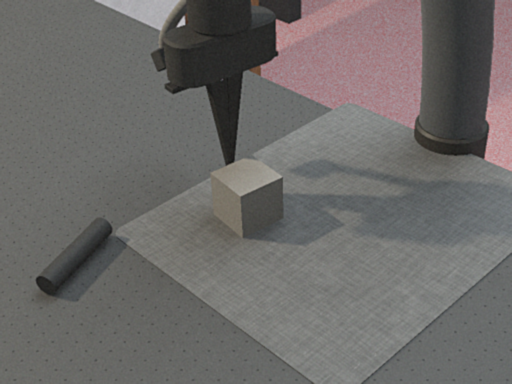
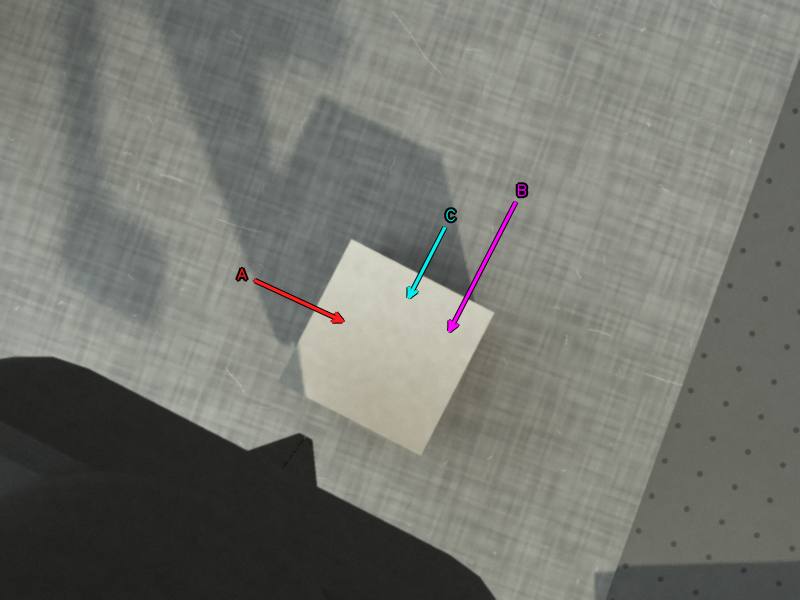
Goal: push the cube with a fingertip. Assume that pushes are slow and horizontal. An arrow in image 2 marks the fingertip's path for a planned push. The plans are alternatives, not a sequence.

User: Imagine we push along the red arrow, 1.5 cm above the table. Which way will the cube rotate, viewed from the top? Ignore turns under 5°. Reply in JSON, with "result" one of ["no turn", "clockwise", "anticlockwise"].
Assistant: {"result": "no turn"}

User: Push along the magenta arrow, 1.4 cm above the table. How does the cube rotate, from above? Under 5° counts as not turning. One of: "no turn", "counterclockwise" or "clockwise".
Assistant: clockwise
